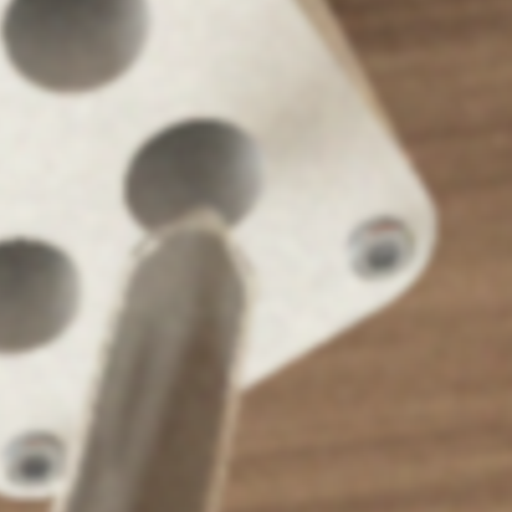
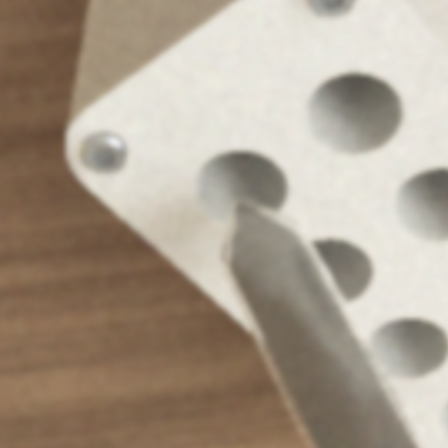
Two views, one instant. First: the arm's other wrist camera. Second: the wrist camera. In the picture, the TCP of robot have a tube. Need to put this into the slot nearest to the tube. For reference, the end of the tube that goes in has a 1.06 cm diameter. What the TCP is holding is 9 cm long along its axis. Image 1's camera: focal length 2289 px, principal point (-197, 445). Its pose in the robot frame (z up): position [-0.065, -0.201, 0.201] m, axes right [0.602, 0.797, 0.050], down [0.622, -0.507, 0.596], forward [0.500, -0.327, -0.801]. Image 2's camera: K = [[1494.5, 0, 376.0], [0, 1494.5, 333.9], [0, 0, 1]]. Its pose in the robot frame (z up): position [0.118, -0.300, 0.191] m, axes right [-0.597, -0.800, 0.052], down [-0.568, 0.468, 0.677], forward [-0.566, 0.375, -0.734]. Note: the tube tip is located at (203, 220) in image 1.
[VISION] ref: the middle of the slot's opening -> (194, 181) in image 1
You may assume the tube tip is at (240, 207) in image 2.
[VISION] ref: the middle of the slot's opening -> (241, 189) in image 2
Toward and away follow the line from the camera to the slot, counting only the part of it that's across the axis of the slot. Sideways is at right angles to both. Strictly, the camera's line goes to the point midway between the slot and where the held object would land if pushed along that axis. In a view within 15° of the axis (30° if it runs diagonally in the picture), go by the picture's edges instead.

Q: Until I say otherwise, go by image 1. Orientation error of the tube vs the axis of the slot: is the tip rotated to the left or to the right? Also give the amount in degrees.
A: right, 17°

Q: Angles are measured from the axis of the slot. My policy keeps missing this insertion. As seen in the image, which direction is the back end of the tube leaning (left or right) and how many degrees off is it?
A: Left, 17 degrees

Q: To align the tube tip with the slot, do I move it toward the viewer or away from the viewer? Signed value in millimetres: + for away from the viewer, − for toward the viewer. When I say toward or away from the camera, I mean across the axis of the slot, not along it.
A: -0.7
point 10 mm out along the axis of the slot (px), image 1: (218, 247)
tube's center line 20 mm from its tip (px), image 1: (169, 365)
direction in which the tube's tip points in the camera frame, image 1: [0.26, -0.60, 0.76]
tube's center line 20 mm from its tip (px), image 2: (293, 307)
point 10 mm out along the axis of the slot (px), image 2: (239, 240)
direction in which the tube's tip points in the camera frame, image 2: [-0.35, -0.61, 0.71]
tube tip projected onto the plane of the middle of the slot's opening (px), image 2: (241, 183)
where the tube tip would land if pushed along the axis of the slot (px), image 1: (192, 190)

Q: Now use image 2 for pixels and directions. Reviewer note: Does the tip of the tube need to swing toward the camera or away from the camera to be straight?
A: The tip needs to swing 3° toward the camera.

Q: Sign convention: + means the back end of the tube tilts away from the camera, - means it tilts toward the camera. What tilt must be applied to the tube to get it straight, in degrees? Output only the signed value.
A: +3
